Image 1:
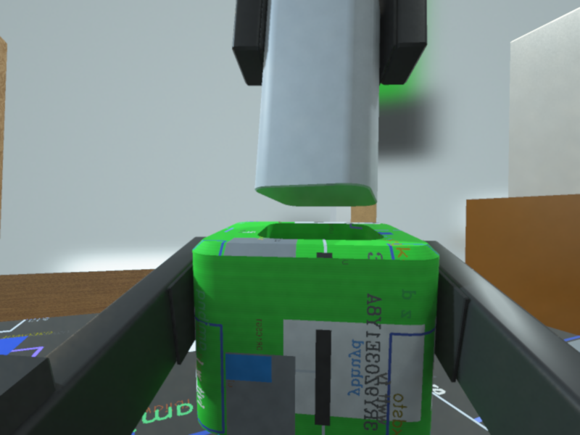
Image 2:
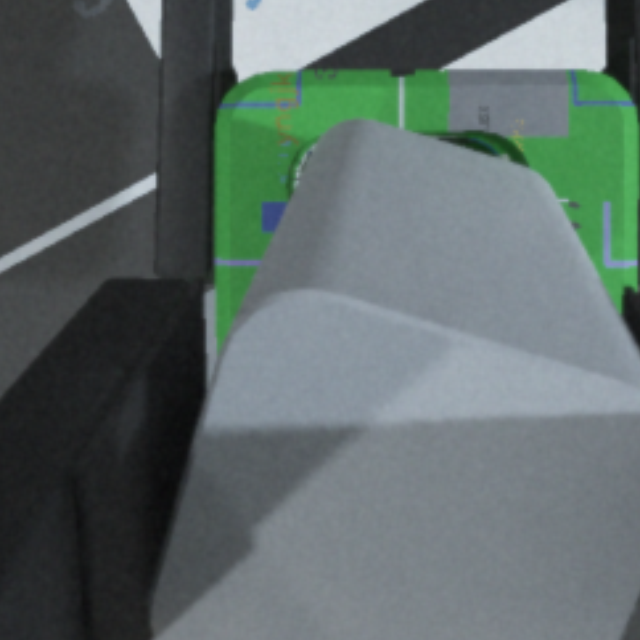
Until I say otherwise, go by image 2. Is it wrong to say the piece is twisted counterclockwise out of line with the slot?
Yes
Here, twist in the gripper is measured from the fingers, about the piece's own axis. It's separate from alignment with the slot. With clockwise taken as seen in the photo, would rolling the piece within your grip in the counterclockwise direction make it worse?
No
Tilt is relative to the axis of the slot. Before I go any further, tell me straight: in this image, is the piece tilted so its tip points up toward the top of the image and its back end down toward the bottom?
Yes
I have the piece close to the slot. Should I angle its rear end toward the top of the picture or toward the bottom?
Top
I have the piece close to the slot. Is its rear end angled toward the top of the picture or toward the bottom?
Bottom
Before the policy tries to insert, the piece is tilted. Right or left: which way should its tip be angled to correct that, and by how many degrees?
Left, 2 degrees
